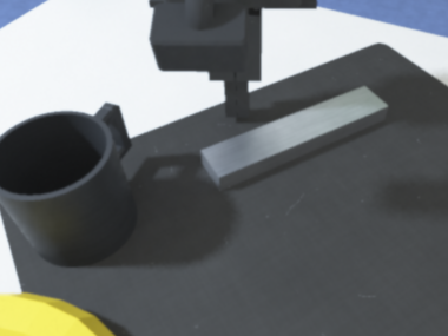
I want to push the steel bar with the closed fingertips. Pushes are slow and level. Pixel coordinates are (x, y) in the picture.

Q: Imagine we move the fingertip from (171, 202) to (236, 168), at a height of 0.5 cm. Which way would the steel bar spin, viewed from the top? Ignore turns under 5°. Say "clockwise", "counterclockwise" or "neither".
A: neither
